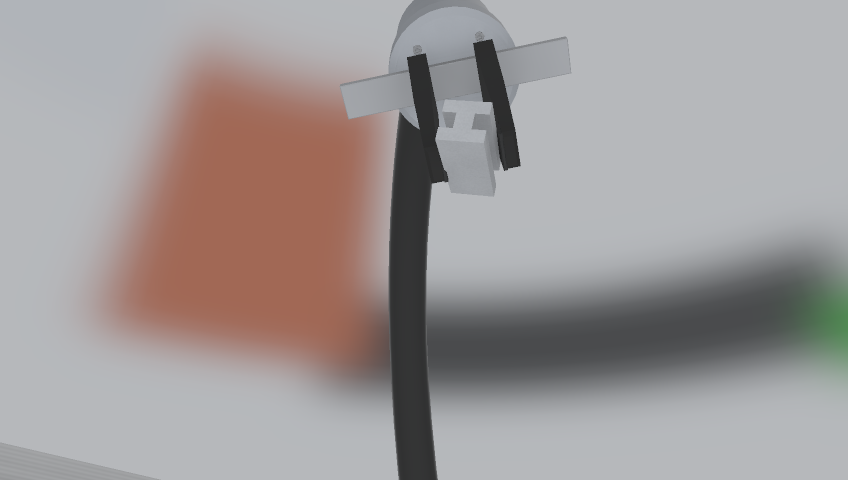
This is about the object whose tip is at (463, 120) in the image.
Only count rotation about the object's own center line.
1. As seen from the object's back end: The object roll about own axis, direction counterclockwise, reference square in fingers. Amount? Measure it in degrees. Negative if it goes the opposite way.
20
